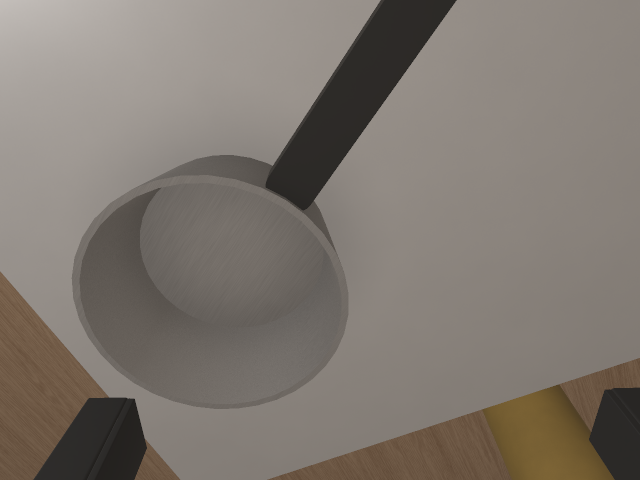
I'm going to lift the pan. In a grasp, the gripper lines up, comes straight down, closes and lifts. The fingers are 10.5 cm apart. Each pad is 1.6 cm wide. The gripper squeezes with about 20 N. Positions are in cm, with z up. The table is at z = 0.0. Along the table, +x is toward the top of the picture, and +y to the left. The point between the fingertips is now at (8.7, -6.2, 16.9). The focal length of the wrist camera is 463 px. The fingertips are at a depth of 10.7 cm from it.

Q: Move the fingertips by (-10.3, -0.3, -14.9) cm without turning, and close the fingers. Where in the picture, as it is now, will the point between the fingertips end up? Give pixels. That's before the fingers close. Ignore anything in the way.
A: (341, 354)

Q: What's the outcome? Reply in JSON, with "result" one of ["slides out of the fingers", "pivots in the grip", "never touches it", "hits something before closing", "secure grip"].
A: {"result": "hits something before closing"}

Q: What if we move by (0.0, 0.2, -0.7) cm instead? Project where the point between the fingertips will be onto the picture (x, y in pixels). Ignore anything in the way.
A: (355, 396)

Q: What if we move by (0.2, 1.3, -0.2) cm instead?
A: (312, 406)
